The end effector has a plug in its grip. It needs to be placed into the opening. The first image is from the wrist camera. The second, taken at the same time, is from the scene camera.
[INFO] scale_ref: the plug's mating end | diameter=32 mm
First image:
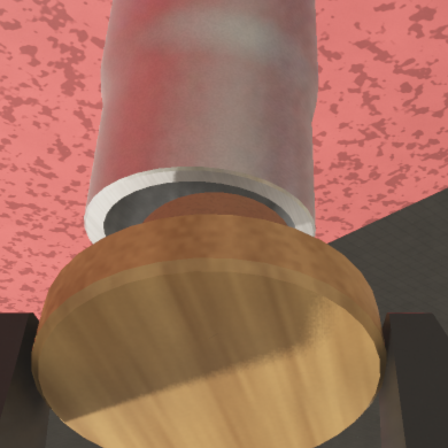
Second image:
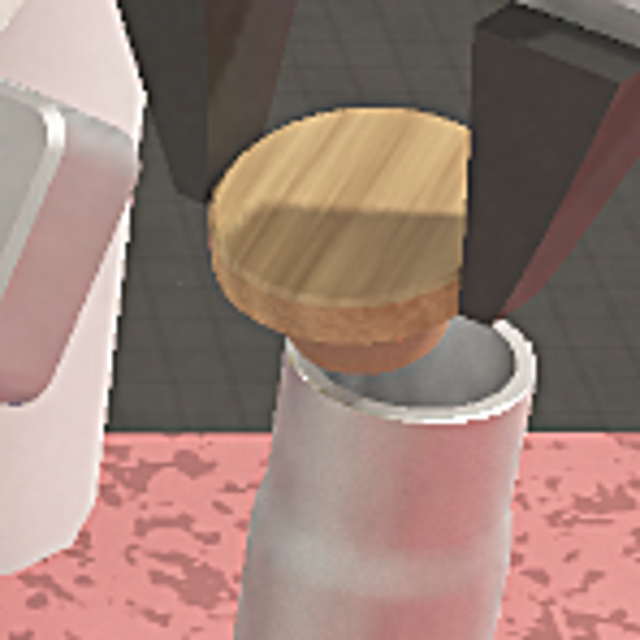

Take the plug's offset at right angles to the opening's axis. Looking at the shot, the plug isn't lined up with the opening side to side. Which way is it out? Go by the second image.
Left
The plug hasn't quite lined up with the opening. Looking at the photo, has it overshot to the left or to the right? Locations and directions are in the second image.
It has overshot to the left.
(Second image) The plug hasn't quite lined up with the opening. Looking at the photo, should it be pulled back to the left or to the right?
It should be pulled back to the right.
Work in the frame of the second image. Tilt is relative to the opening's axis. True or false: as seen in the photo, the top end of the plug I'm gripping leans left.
True
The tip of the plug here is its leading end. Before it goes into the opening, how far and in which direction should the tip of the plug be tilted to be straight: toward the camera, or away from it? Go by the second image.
12° toward the camera
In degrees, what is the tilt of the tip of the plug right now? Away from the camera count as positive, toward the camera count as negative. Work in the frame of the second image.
+12°
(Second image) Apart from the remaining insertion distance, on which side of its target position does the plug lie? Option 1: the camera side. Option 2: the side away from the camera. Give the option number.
1
